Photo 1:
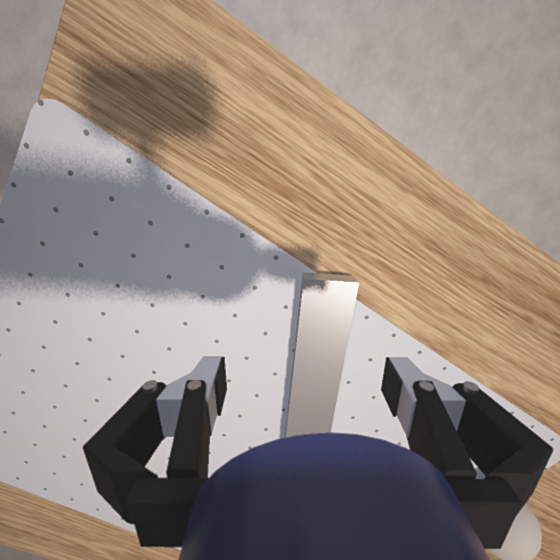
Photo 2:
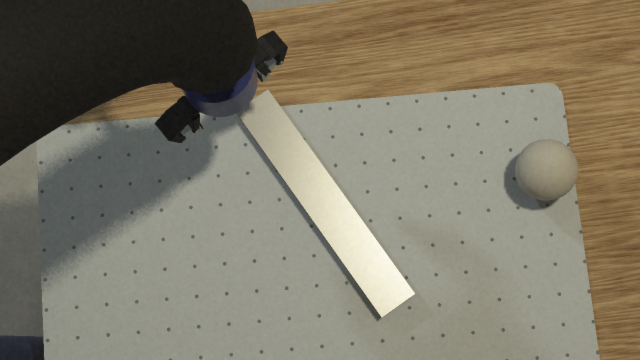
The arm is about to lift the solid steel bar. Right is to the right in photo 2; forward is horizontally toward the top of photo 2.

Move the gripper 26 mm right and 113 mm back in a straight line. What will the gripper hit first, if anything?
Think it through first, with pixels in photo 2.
Path of the gripper's tip: (227, 98) to (254, 224)
Height above the table: 103 mm to 103 mm
Nothing is in the way.
Answer: Nothing
